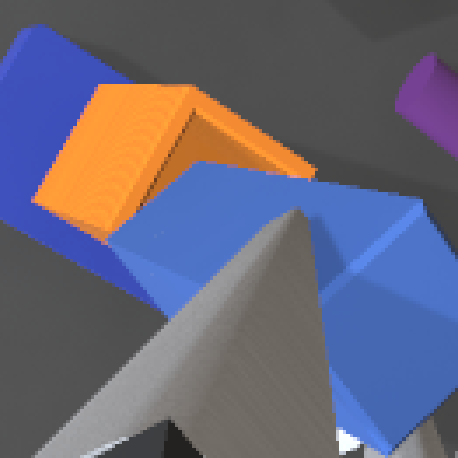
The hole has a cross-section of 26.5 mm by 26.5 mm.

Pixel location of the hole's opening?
(216, 198)

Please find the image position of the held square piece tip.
(186, 245)

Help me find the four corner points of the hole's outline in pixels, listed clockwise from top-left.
(197, 112), (293, 176), (234, 282), (134, 222)

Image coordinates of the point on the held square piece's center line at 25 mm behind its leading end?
(228, 262)

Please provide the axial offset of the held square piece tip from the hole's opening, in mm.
3 mm

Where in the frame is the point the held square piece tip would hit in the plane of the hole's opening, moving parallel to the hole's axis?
(182, 244)

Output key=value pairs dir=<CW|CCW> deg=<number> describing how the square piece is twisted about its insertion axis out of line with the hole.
dir=CW deg=20

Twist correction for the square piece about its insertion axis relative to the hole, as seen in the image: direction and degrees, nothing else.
counterclockwise 20°

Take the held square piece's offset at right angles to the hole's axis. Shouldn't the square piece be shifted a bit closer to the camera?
No

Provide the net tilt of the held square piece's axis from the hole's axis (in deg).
3°
